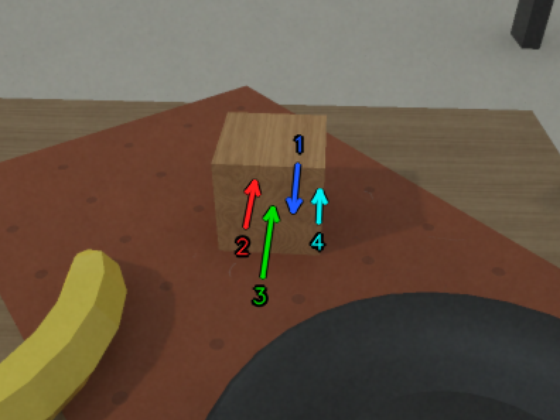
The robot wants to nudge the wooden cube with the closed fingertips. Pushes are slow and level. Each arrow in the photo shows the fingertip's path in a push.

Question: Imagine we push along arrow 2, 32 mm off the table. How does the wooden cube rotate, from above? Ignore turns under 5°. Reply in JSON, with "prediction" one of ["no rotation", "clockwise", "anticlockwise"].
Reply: {"prediction": "clockwise"}
